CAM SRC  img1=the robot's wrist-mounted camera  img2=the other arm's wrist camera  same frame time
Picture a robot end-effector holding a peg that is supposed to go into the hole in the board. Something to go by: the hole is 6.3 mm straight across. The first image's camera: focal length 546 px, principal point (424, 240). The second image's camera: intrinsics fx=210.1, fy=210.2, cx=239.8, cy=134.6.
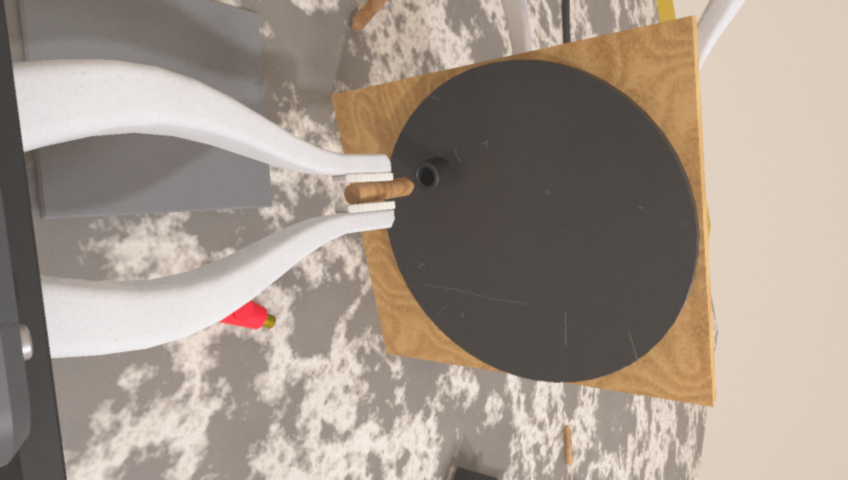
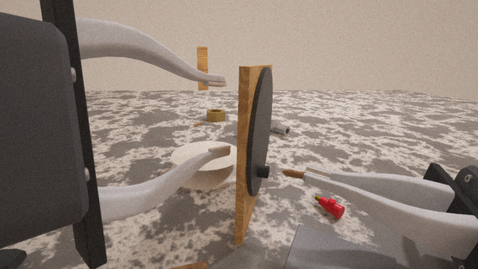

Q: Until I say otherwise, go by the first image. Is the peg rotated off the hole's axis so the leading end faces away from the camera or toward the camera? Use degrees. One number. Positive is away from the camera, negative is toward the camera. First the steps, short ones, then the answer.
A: If it were straight, the peg would be seen about 39° from end-on
It's seen about 35° from end-on
Its tail end leans 39 - 35 = 4° toward the camera, so its leading end points away from the camera
=> 4

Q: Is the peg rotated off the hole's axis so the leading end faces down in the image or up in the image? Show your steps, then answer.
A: Leading end at (411, 185)
20 mm back along its center line: (370, 191)
If it were straight, that would be at (369, 201)
The difference has a component of 9.0 px up in the image
At about 3.6 px/mm, that's 9.0 / 3.6 = 2.5 mm
Its tail end leans asin(2.5 / 20) = 7° that way, so its leading end points down in the image
=> down

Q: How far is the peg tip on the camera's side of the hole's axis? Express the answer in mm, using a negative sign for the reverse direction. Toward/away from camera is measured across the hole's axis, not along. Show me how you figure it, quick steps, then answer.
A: The first image: leading end at (411, 185), hole at (425, 176)
The second image: leading end at (282, 171), hole at (268, 172)
Let g be the gap along the axis, d the offset away from the first image's camera, and s the offset downward in the first image
s ≈ 1.0 mm
In the first image it looks 5.0 mm out along the axis: 0.6 g + 0.8 d = 5.0
In the second image it looks 10.4 mm out along the axis: 1.0 g + 0.05 d + 0.06 s = 10.4
Solving: g = 10.4 mm, d = -1.6 mm
=> 1.6
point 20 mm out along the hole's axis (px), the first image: (387, 191)
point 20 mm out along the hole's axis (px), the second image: (295, 176)
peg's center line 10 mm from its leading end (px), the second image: (295, 174)
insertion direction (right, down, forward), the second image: [-0.97, -0.11, 0.23]
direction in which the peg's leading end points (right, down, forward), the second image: [-0.92, -0.11, 0.37]
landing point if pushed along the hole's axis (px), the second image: (269, 169)
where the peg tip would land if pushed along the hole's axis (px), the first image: (430, 178)

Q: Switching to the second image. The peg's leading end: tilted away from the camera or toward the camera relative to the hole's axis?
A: away

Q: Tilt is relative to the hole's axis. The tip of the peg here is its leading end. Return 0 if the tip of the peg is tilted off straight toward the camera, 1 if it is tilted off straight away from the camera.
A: 1
